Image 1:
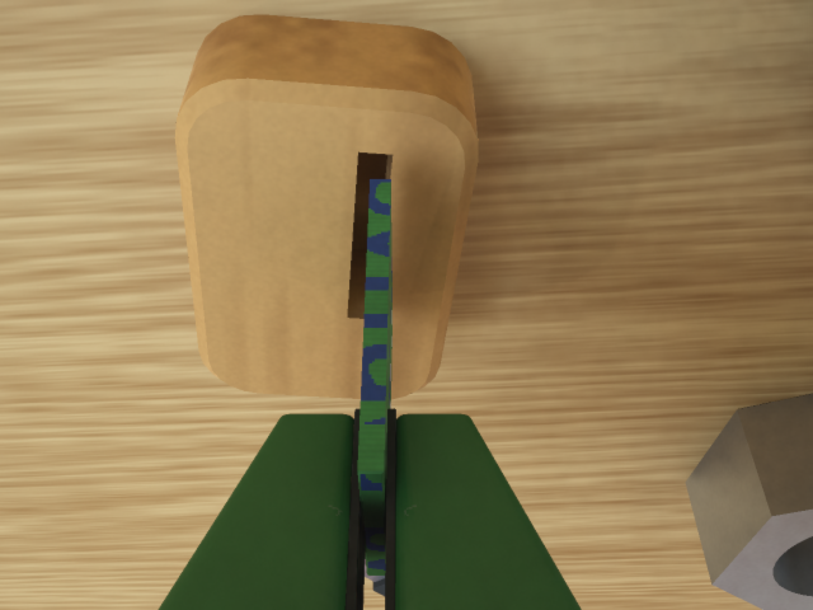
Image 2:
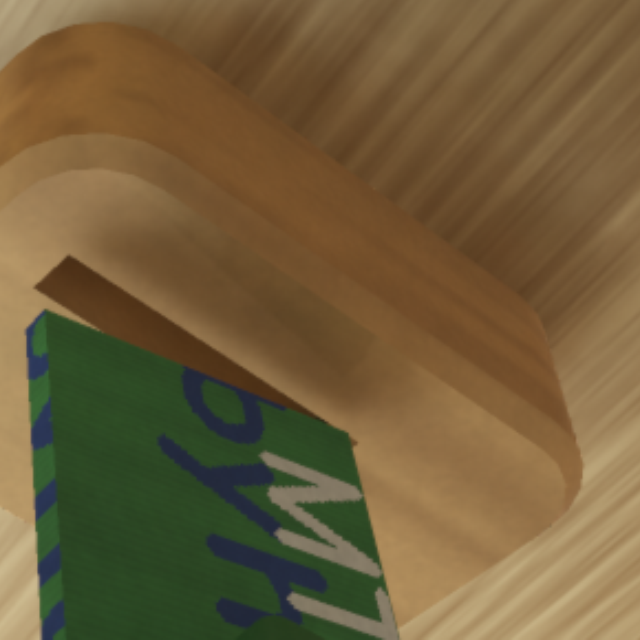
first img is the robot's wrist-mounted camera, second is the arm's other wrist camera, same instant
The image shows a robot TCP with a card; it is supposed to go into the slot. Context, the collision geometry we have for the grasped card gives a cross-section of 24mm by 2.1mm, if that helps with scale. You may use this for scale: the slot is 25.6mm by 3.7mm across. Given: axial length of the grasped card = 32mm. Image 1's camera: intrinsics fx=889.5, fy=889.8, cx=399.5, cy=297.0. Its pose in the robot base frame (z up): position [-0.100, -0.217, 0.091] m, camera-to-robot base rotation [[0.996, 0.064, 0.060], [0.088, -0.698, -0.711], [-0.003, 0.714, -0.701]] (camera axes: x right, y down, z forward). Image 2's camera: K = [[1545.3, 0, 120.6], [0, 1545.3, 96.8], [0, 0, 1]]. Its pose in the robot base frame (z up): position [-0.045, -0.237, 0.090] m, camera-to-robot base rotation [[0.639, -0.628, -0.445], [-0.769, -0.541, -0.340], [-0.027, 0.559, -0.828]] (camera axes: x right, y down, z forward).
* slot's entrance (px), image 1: (368, 243)
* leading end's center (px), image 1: (382, 253)
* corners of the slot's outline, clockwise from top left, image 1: (358, 152), (393, 154), (376, 319), (347, 317)
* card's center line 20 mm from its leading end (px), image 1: (377, 412)
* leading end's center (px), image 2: (193, 380)
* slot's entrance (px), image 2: (201, 367)
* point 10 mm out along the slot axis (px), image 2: (204, 483)
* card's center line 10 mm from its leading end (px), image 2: (214, 512)
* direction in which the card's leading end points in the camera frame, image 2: [-0.09, -0.63, 0.77]
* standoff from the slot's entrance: 3.9 mm
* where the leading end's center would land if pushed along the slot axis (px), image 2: (193, 338)
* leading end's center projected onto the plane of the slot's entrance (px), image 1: (383, 230)
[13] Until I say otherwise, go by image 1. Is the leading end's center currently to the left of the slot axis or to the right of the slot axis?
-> right
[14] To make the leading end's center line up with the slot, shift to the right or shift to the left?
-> left
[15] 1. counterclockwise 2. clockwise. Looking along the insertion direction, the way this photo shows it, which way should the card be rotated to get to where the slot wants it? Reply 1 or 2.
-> 2
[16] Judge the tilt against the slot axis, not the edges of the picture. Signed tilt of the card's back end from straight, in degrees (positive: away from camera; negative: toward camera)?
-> +8°
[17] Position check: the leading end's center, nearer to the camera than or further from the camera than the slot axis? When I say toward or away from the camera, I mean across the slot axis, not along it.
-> nearer
